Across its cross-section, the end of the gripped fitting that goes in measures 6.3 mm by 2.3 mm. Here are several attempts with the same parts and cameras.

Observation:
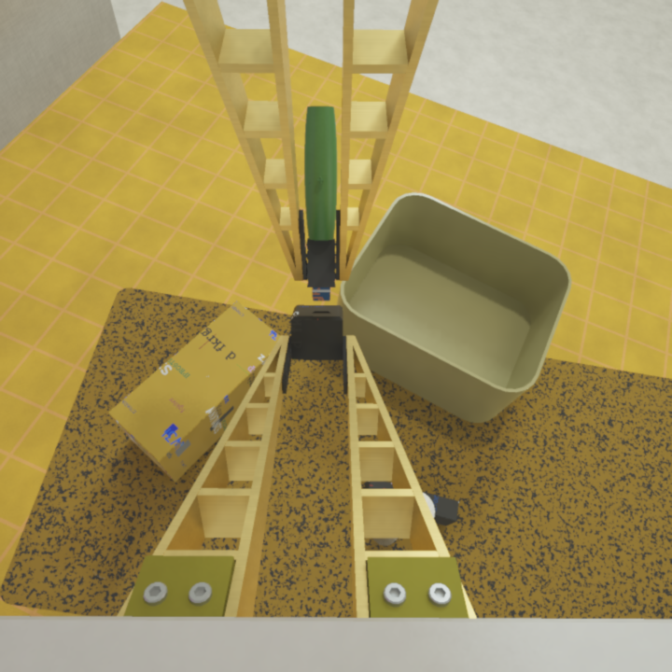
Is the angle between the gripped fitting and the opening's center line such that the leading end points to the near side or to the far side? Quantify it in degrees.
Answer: 0 deg
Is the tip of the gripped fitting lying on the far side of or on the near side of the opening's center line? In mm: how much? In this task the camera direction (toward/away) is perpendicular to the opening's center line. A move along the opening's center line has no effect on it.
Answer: 0.0 mm
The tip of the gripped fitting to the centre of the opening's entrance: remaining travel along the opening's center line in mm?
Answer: 4.5 mm

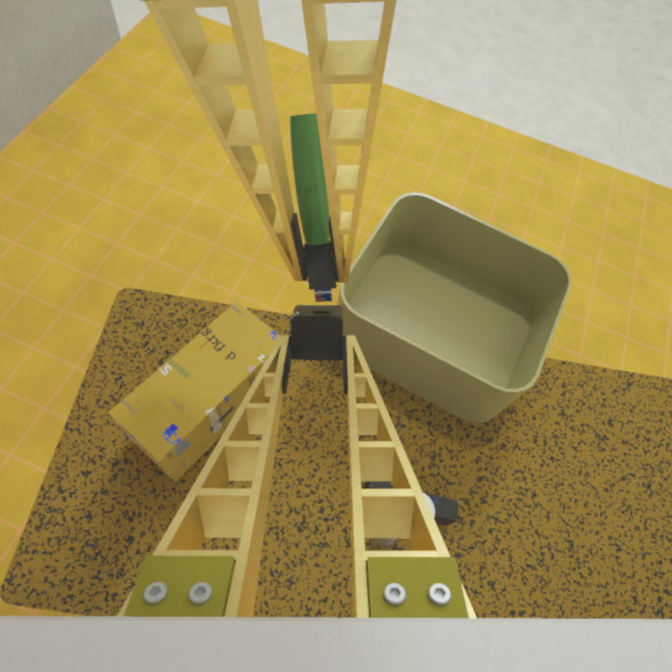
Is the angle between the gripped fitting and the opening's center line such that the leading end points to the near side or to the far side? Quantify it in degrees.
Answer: far side, 3 deg
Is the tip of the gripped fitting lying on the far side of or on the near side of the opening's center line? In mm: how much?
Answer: far side, 5.1 mm
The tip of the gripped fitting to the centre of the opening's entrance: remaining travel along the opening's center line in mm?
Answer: 2.9 mm

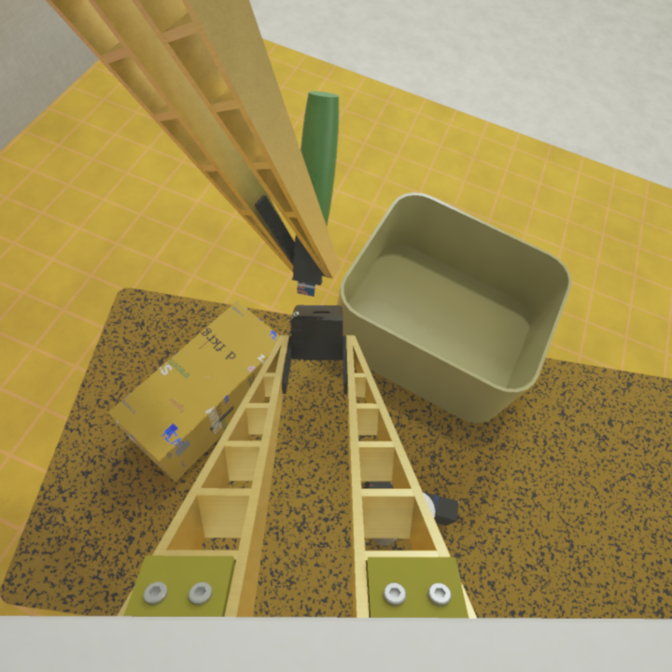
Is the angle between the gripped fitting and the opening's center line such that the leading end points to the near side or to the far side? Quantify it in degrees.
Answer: far side, 15 deg
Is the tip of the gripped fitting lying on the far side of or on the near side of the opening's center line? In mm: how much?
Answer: near side, 5.4 mm
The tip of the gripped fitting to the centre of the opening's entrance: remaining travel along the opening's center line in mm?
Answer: 8.2 mm

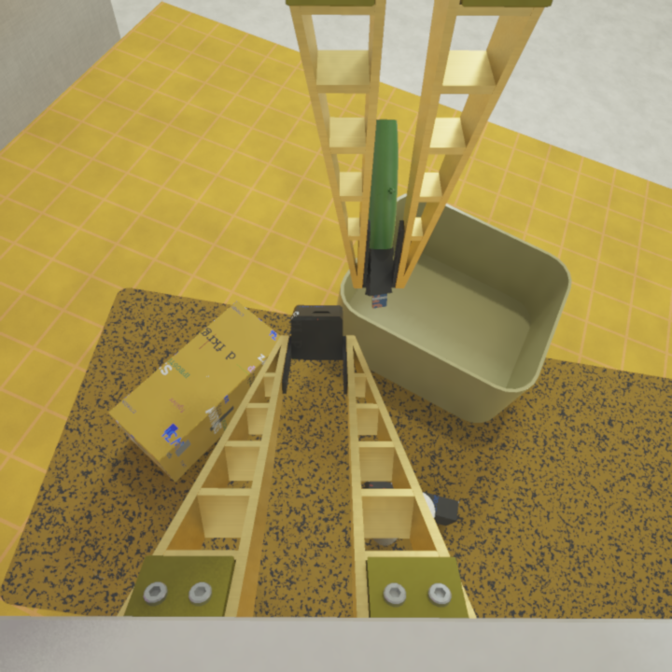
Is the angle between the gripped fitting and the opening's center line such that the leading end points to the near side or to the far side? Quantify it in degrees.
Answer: 0 deg
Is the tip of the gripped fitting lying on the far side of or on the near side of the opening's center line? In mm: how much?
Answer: far side, 4.3 mm
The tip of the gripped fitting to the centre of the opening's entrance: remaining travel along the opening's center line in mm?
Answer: 1.1 mm

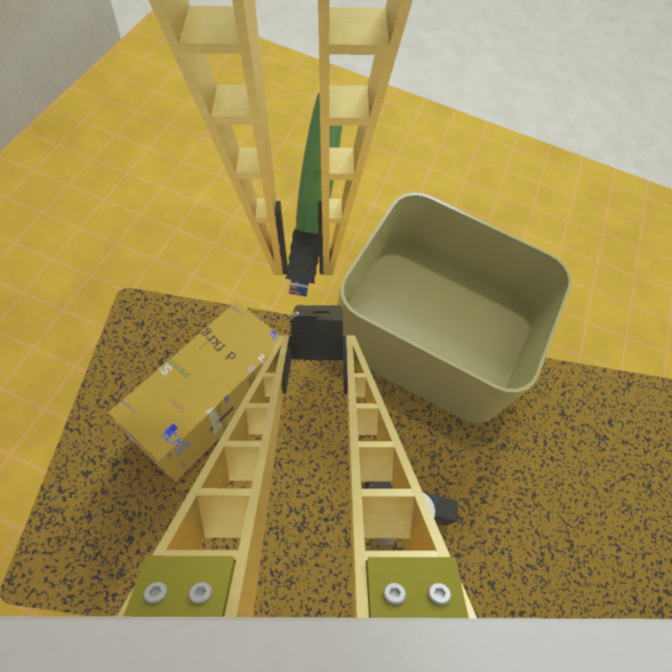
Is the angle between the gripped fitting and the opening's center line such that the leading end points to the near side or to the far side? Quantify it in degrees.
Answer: near side, 2 deg
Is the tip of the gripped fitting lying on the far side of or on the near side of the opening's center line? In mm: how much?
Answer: near side, 6.6 mm
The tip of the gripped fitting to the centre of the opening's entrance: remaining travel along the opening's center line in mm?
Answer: 8.1 mm

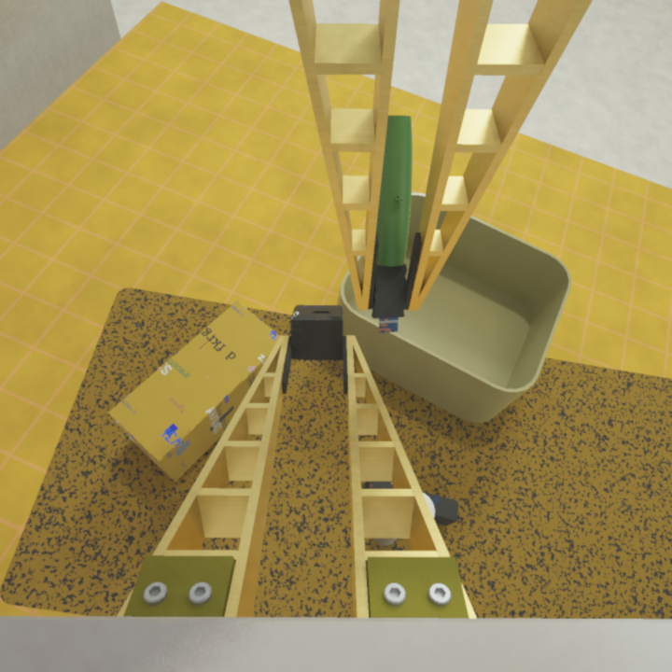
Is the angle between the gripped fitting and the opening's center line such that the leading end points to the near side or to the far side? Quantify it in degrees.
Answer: 0 deg
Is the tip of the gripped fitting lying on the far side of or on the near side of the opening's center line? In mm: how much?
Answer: near side, 21.3 mm
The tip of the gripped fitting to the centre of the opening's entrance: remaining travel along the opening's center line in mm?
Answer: 0.2 mm

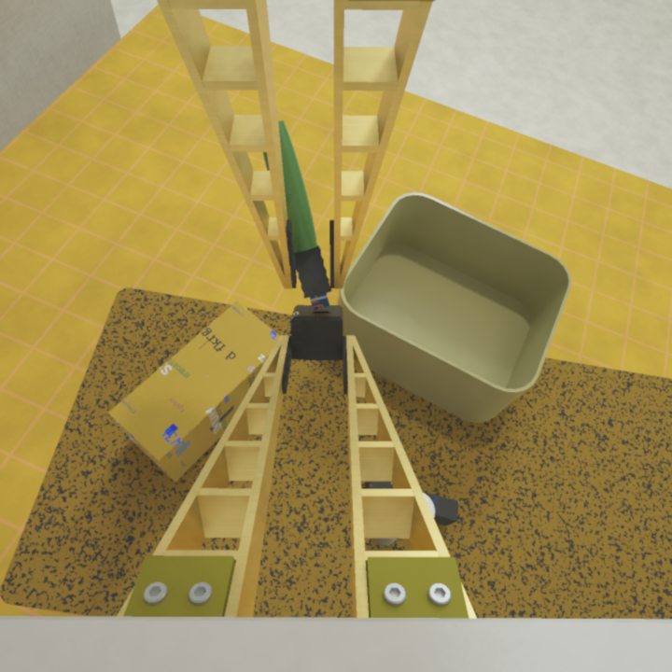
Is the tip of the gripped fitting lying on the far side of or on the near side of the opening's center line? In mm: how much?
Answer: far side, 1.3 mm
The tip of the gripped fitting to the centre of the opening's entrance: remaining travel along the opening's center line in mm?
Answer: 1.6 mm
